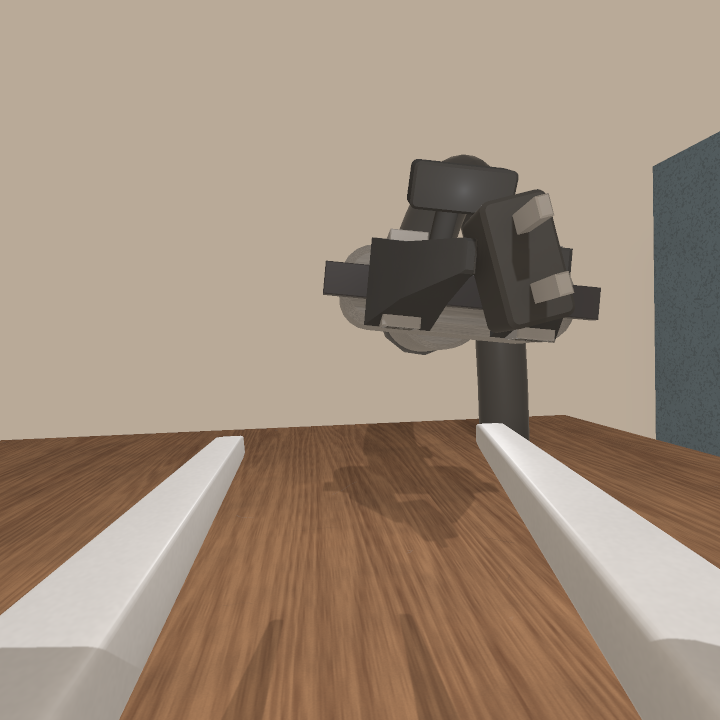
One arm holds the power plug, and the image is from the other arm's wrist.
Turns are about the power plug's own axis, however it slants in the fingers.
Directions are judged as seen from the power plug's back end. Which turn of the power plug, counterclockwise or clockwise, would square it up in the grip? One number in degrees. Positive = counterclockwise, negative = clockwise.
20
